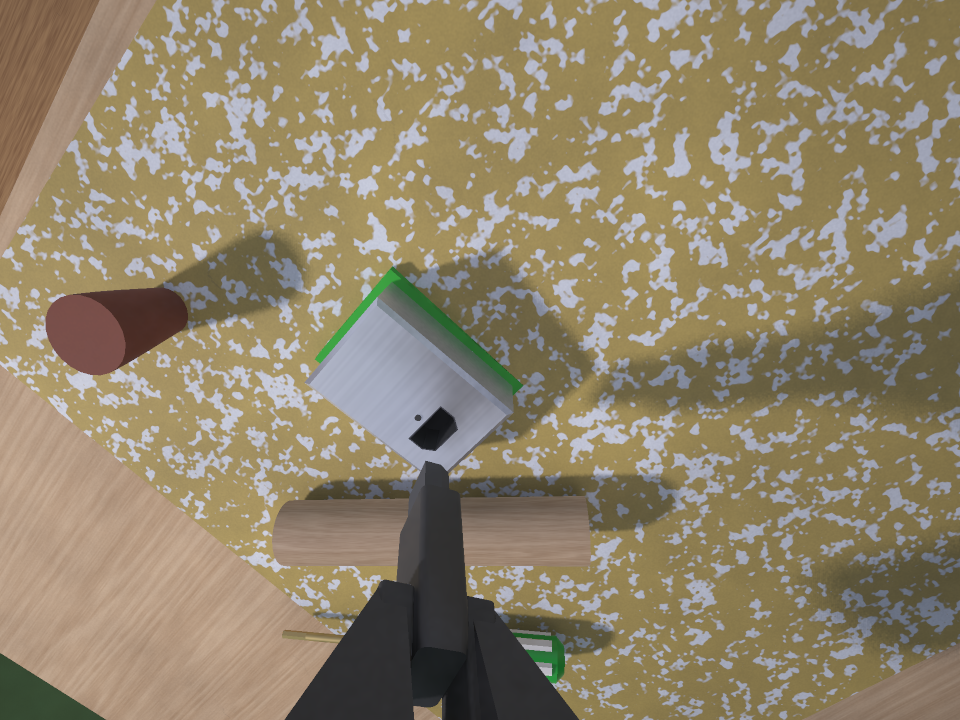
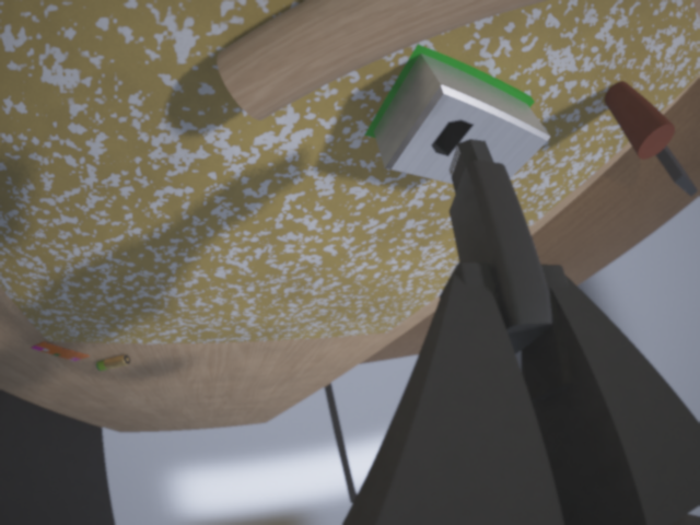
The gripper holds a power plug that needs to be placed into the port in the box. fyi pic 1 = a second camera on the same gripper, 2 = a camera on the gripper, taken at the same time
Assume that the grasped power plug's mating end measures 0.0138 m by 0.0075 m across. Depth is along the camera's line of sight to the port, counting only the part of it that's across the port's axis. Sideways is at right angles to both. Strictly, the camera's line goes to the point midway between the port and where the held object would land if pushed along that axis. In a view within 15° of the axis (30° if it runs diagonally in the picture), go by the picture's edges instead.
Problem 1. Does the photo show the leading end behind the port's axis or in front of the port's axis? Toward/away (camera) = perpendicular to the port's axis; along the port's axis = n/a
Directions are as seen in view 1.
behind
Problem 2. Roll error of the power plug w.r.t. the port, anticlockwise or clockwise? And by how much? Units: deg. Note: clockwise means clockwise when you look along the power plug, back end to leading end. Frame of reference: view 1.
anticlockwise, 20°
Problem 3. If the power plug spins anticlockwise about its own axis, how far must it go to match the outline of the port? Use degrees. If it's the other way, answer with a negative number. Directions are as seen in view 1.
-20
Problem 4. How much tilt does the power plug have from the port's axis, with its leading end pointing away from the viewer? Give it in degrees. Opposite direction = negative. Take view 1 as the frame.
-5
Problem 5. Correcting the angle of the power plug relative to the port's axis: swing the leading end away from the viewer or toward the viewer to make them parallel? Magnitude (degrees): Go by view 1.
away, 5°
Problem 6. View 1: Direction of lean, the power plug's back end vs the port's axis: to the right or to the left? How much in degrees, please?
right, 8°
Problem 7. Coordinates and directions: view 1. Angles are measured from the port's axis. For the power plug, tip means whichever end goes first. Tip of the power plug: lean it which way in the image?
Right
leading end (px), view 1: [429, 481]
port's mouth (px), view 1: [435, 431]
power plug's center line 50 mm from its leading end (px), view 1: [428, 662]
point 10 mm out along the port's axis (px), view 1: [431, 449]
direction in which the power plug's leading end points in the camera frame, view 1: [-0.08, -0.46, 0.88]
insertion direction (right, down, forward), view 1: [0.04, -0.36, 0.93]
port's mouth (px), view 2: [450, 137]
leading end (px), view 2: [465, 157]
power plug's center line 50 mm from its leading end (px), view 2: [510, 328]
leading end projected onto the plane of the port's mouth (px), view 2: [447, 122]
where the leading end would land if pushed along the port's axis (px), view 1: [436, 451]
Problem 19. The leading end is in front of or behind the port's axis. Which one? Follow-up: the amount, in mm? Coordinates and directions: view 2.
in front, 6.8 mm
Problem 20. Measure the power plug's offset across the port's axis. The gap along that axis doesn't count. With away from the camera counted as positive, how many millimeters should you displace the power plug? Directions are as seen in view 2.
6.8 mm
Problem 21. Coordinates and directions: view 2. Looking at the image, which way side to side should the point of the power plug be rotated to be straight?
Left
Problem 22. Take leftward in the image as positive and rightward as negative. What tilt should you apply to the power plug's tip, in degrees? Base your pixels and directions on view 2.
5°
